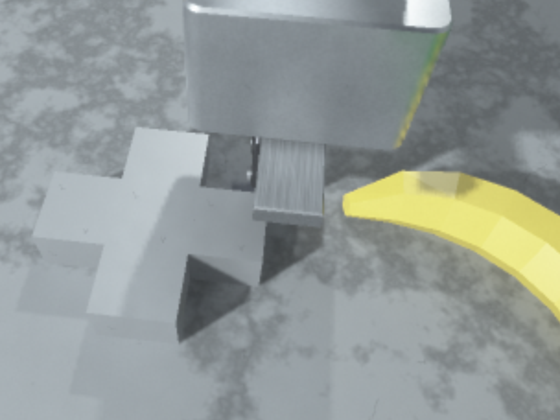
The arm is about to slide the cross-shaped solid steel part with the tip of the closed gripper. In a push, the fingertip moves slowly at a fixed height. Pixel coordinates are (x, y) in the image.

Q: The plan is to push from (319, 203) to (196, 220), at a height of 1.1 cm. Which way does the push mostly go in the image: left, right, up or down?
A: left

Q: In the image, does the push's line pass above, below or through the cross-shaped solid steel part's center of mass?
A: Through it

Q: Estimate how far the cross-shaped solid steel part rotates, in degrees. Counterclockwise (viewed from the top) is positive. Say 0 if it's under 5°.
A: 0
